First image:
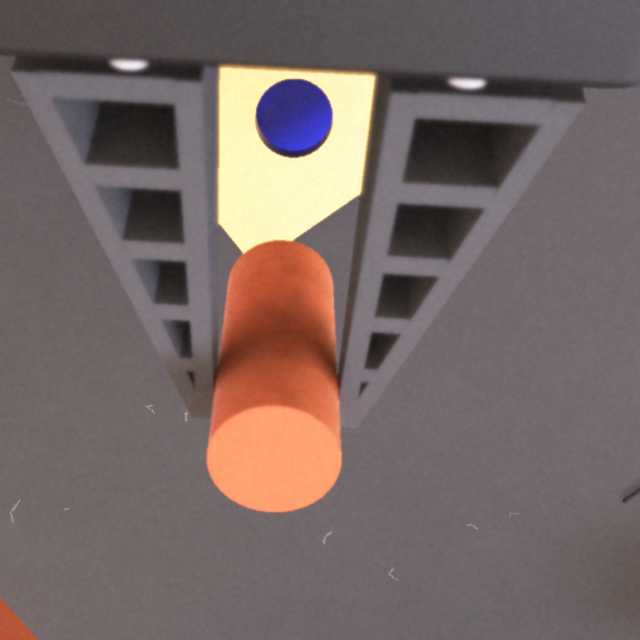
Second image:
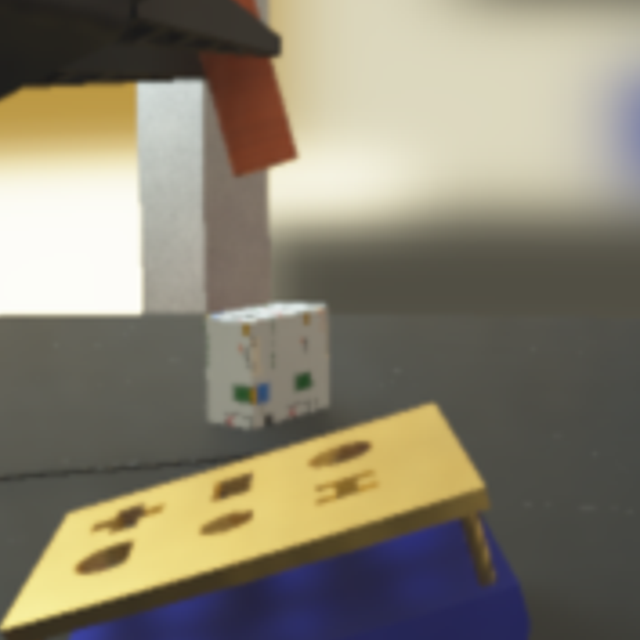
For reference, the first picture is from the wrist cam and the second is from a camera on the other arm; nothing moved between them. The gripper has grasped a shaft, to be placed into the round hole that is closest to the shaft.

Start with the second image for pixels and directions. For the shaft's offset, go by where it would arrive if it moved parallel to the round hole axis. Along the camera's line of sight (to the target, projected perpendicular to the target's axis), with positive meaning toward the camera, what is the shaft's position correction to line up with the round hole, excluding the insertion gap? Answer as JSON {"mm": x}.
{"mm": 3.7}
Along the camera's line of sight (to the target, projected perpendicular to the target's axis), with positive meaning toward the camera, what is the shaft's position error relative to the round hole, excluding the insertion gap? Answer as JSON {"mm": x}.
{"mm": -3.7}
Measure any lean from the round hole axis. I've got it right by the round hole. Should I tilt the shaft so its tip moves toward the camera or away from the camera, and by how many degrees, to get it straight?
Tip away from the camera, 2°
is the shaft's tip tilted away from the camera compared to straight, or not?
no
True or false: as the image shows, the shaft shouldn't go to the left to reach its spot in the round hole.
False
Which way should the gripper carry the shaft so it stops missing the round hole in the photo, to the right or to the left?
It should carry it to the left.
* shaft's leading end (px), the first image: x=280, y=288
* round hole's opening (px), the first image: x=293, y=119
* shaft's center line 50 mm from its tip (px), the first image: x=274, y=442
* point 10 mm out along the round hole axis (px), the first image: x=293, y=131
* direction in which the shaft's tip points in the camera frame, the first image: [0.05, -0.63, 0.78]
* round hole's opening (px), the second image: x=340, y=454
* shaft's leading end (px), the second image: x=266, y=167
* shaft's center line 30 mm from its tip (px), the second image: x=240, y=72
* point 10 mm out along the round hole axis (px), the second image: x=330, y=424
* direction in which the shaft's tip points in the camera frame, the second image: [0.26, 0.95, 0.18]
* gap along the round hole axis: 89.6 mm
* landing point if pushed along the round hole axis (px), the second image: x=351, y=447
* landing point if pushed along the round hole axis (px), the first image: x=290, y=139
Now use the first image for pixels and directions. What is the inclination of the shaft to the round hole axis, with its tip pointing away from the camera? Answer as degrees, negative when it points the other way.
-2
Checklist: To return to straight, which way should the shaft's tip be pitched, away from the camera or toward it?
The tip should be pitched 2° away from the camera.
